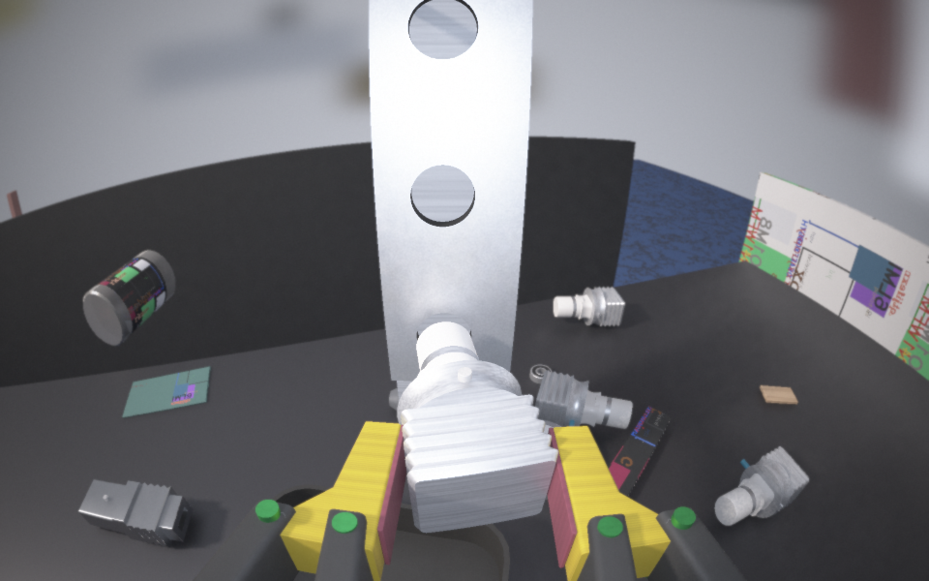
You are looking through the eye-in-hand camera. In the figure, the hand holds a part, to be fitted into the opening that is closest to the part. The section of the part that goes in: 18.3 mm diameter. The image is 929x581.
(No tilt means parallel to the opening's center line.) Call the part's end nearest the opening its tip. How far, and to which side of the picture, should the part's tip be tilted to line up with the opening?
8° to the right

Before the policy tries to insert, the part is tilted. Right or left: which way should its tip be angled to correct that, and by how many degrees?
Right, 8 degrees

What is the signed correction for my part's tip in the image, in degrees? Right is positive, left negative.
8°
